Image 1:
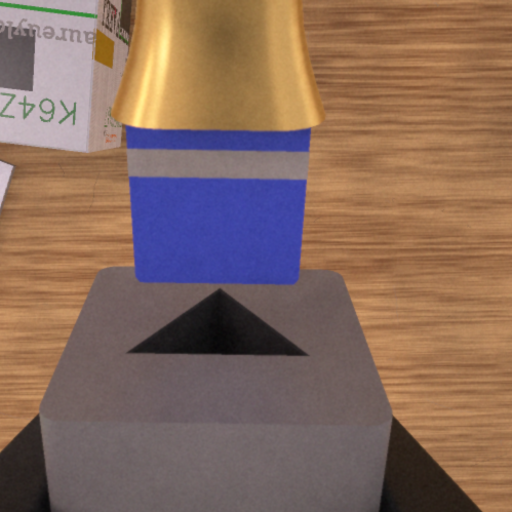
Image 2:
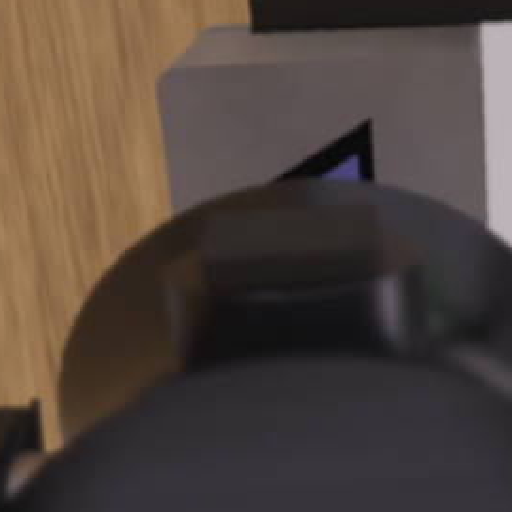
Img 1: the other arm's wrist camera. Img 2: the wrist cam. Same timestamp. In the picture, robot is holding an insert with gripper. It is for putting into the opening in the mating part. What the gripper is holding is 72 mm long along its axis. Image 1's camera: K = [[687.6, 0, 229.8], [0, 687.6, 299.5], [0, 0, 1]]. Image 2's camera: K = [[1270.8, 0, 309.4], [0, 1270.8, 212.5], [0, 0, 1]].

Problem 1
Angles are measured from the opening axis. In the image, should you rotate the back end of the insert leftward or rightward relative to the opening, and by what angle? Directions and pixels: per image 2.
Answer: Leftward, 6°
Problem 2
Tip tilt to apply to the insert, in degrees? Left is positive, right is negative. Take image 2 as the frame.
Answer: -6°
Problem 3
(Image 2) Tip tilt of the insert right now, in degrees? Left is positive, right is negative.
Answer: +6°
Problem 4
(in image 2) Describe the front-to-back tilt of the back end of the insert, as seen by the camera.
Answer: Leaning toward the camera
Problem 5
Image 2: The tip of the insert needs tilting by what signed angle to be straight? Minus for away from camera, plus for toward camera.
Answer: +2°
